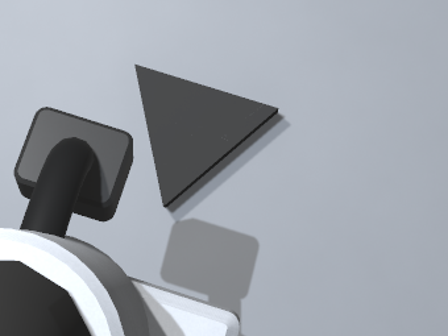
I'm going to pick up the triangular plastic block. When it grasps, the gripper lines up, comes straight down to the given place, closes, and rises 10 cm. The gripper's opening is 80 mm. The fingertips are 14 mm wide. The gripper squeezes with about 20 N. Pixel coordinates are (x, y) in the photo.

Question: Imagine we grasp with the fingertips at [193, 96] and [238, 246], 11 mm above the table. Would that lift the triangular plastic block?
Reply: No
